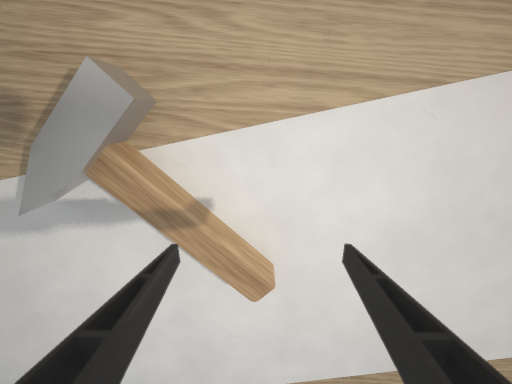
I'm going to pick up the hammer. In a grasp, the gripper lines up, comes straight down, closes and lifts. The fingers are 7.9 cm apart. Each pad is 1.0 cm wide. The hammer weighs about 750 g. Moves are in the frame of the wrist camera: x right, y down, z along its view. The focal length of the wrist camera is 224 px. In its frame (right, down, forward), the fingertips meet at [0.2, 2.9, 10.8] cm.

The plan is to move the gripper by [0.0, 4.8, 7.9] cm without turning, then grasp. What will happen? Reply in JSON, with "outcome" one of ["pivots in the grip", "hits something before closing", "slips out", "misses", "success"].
{"outcome": "slips out"}

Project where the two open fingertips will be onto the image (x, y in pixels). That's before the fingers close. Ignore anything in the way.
[212, 284] and [306, 284]

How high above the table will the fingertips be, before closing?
1.7 cm
